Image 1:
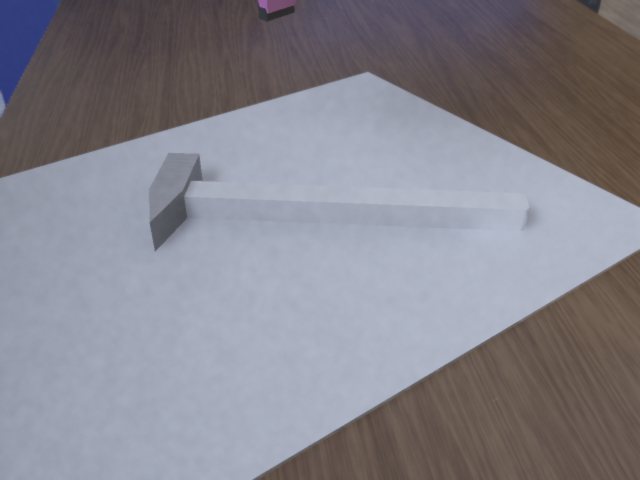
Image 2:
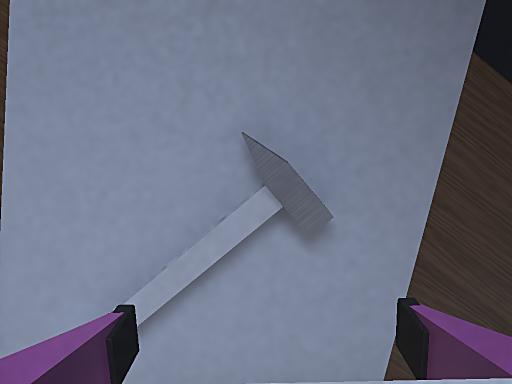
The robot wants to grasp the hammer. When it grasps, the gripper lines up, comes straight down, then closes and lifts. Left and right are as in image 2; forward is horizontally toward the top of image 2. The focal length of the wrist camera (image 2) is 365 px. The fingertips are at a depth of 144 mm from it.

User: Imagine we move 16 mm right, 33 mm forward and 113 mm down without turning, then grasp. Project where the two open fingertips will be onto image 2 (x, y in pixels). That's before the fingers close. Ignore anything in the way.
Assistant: (211, 193) and (361, 188)

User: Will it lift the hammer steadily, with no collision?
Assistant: No

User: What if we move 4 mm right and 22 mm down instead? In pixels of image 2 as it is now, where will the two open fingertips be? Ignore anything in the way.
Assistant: (162, 301) and (387, 296)

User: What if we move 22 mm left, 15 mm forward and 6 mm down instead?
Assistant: (86, 284) and (337, 278)

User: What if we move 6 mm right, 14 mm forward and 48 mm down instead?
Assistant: (178, 252) and (375, 247)

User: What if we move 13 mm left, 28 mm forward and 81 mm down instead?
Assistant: (157, 211) and (327, 206)

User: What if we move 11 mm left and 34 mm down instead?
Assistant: (137, 289) and (346, 284)
